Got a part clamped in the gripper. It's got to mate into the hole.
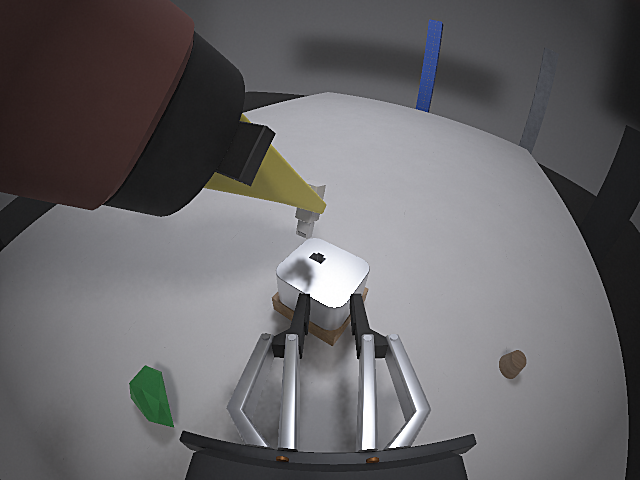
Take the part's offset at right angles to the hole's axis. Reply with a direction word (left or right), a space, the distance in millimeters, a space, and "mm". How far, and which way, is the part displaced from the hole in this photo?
left 12.2 mm
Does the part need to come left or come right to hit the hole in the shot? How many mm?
Right, 12.2 mm
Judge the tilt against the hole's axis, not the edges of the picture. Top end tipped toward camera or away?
away
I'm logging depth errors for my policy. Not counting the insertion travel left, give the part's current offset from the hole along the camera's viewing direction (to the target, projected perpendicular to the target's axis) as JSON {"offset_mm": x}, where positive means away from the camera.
{"offset_mm": 5.9}
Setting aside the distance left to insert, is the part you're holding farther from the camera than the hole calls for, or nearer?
Farther
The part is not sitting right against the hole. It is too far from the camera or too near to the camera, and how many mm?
Too far from the camera, by 5.9 mm.
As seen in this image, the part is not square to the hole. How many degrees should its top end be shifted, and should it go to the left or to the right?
9 degrees, to the left
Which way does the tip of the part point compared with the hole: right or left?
Left
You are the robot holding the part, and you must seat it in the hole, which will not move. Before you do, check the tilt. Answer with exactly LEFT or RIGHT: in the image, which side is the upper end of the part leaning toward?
RIGHT
